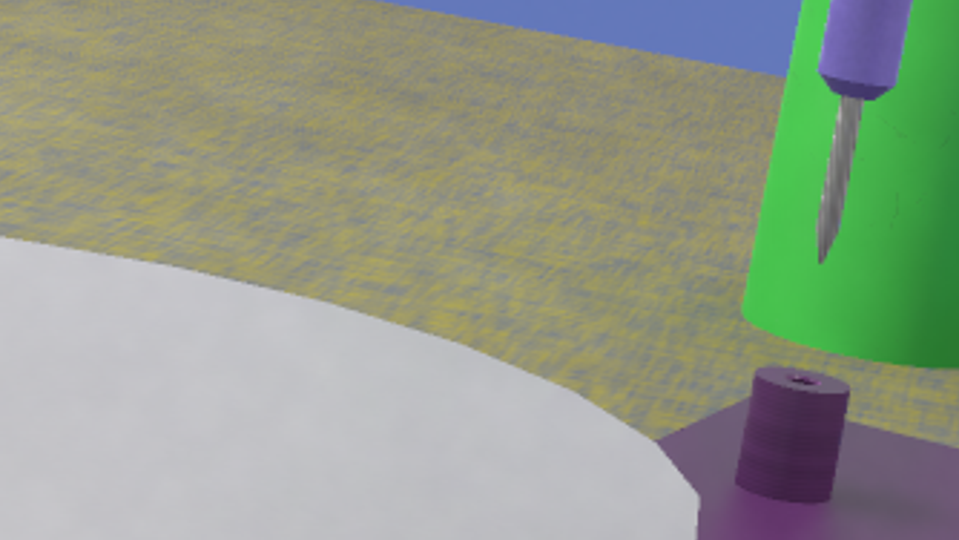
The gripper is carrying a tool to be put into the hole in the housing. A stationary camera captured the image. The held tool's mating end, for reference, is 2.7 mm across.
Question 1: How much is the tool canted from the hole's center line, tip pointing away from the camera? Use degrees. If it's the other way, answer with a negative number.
-1.0
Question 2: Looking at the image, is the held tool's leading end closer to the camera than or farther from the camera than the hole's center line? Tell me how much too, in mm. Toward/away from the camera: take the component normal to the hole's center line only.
0 mm
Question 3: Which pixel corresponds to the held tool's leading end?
(820, 263)
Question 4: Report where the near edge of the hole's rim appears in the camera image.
(802, 383)
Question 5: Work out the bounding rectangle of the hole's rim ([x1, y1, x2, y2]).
[787, 375, 818, 384]
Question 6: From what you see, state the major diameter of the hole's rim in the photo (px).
31 px
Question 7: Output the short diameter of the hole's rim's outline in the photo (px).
7 px
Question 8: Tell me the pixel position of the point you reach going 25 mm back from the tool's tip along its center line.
(862, 49)
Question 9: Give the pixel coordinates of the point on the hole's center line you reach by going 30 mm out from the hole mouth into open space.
(849, 125)
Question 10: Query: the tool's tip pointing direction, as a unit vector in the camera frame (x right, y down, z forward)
[-0.19, 0.97, 0.15]
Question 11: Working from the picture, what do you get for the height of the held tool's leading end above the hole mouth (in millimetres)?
14 mm
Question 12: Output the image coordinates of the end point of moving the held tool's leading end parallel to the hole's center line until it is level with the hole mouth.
(799, 379)
